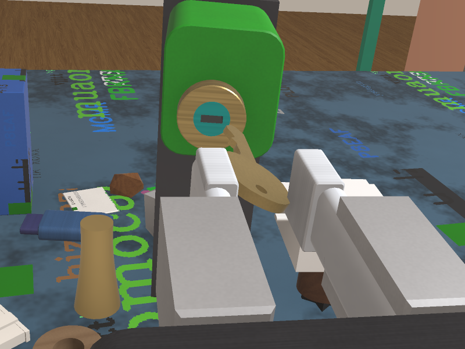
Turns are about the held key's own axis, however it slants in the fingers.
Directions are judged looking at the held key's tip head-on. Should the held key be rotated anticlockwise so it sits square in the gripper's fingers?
No
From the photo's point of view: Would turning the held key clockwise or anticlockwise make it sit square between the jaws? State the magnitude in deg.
Anticlockwise, 27 deg
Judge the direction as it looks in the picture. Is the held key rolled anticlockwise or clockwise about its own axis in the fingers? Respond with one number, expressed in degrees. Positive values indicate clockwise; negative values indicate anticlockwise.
27
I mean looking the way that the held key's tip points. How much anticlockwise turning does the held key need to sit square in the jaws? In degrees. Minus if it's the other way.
27
